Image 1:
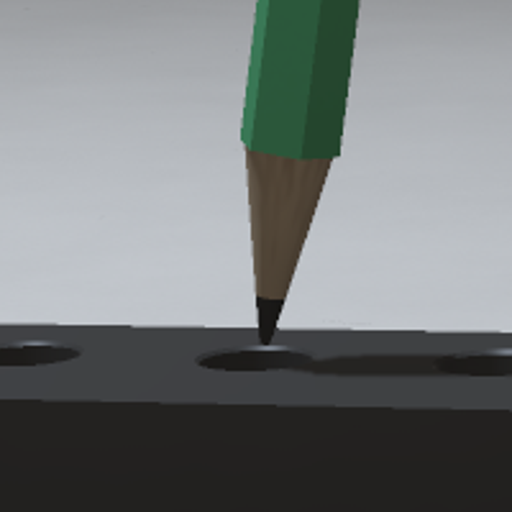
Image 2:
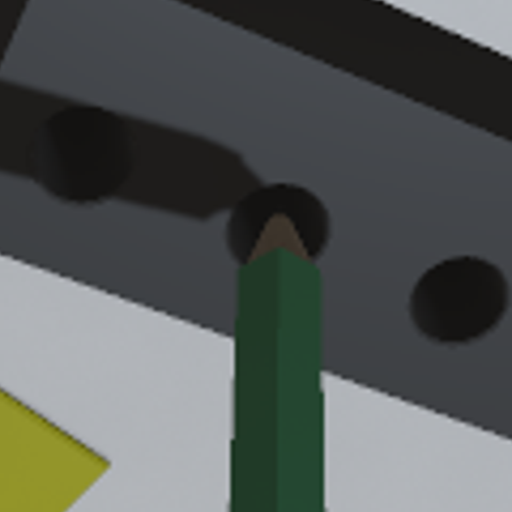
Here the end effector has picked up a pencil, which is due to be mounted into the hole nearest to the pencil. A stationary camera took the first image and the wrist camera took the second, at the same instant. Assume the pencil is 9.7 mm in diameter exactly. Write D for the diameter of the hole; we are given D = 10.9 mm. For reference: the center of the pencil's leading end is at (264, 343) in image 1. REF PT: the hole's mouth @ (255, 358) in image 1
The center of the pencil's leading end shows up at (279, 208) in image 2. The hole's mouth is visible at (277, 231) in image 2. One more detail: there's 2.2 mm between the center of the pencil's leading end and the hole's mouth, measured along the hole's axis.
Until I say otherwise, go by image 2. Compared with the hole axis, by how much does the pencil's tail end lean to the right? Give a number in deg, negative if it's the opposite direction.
-7
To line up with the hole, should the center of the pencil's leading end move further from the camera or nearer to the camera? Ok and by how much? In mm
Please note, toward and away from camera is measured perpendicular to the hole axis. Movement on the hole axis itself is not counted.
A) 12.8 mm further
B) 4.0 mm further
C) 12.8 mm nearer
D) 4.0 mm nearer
B
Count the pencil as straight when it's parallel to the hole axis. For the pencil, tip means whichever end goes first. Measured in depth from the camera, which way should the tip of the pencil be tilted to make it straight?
Toward the camera
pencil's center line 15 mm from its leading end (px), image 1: (284, 187)
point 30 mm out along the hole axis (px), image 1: (243, 41)
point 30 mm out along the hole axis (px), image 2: (319, 390)
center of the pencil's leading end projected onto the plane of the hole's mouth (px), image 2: (277, 197)
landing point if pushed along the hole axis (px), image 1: (265, 366)
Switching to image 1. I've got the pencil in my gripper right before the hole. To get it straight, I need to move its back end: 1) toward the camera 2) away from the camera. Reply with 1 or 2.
2
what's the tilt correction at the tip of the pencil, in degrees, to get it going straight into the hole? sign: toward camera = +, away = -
+3°
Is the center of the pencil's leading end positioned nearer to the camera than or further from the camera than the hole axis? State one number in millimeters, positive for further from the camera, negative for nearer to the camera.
-4.0
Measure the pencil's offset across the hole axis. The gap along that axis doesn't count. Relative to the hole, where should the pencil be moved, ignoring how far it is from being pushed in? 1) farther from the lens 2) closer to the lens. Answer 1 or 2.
1
